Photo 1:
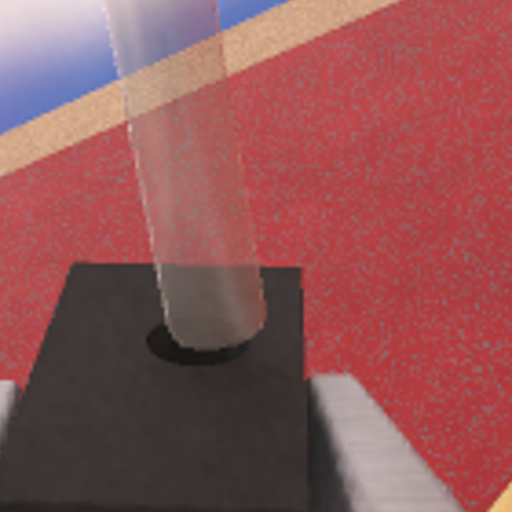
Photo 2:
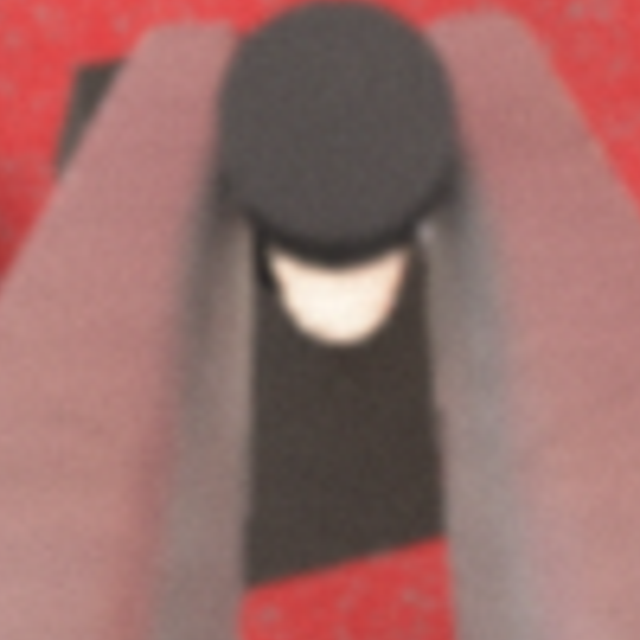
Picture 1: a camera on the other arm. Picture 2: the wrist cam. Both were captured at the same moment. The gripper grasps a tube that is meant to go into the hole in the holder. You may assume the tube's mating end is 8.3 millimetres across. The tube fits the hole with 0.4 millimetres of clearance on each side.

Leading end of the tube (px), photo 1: (218, 328)
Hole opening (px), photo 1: (198, 340)
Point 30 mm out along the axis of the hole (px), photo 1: (195, 2)
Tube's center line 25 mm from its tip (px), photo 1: (165, 35)
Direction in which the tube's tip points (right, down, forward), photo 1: [0.17, 0.92, 0.34]
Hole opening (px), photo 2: (293, 232)
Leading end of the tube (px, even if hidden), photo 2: (339, 281)
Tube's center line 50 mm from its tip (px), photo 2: (337, 192)
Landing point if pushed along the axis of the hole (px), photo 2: (332, 286)
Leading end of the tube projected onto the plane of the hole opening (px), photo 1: (218, 366)
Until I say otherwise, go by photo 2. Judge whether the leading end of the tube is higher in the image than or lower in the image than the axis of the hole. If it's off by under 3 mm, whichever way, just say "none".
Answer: Lower
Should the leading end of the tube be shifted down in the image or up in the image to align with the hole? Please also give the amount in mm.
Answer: Up, 3.9 mm
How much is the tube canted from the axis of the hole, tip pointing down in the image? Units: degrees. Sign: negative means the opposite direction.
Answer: 0
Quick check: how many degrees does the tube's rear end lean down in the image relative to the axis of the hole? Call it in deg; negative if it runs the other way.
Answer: 0
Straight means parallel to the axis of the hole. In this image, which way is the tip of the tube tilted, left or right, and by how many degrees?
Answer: Right, 9 degrees
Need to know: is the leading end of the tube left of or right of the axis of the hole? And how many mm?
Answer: Right, 3.0 mm
